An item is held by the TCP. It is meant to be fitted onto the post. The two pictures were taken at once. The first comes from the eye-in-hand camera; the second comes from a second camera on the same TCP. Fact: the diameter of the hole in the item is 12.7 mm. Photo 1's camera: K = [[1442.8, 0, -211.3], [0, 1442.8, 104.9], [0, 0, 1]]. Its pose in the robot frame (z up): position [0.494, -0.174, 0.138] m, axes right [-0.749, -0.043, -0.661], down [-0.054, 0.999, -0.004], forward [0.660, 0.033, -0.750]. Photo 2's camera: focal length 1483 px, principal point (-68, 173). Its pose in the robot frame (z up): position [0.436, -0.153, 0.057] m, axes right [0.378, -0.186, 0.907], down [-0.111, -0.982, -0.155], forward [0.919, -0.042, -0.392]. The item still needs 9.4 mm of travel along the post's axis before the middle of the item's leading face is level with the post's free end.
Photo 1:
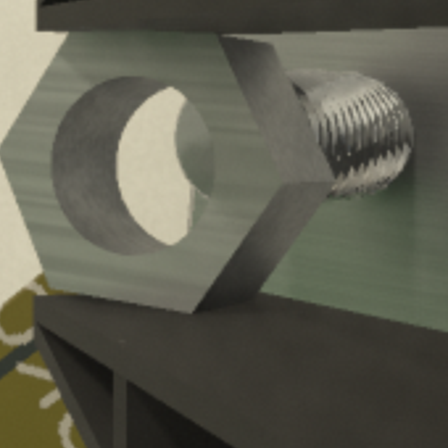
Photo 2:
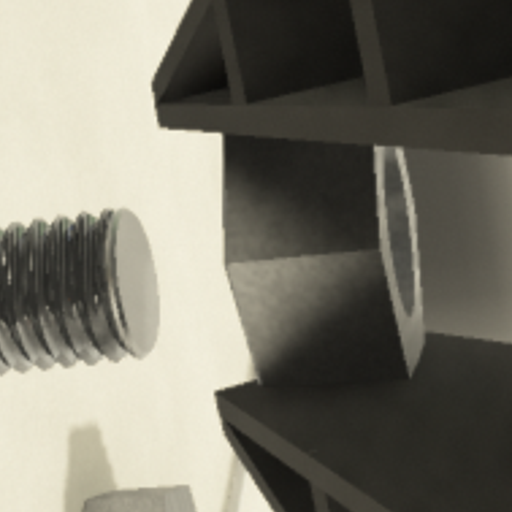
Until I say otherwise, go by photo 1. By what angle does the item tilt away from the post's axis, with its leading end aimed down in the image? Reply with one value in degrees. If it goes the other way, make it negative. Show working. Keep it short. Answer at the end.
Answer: Leading end at (192, 166)
10 mm back along its center line: (130, 165)
If it were straight, that would be at (128, 170)
The difference has a component of 4.5 px up in the image
At about 14.1 px/mm, that's 4.5 / 14.1 = 0.3 mm
Its tail end leans asin(0.3 / 10) = 2° that way, so its leading end points down in the image
So: 2

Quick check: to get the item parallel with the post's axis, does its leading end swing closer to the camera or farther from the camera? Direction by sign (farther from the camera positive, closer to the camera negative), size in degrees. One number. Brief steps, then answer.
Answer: If it were straight, the item would be seen about 26° from end-on
It's seen about 25° from end-on
Its tail end leans 26 - 25 = 1° closer to the camera, so its leading end points farther from the camera
So: -1

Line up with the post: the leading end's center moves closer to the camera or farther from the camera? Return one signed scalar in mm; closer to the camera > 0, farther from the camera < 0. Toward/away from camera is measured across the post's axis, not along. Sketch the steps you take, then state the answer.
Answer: Photo 1: leading end at (192, 166), post at (237, 139)
Photo 2: leading end at (255, 241), post at (138, 281)
Let g be the gap along the axis, d the offset away from photo 1's camera, and s the offset downward in photo 1
s ≈ 2.0 mm
In photo 1 it looks 3.4 mm out along the axis: 0.41 g + 0.91 d - 0.02 s = 3.4
In photo 2 it looks 8.8 mm out along the axis: 0.96 g + 0.26 d - 0.07 s = 8.8
Solving: g = 9.4 mm, d = -0.5 mm
So: -0.5
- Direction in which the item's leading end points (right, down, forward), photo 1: [0.65, 0.04, 0.76]
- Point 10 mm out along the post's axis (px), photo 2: (269, 264)
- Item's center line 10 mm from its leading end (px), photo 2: (396, 227)
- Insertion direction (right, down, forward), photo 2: [-0.91, 0.15, 0.39]
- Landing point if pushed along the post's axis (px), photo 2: (131, 258)
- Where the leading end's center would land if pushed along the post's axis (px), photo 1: (244, 163)

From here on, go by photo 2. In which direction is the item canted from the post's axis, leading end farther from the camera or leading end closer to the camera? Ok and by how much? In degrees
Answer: Farther, 1°
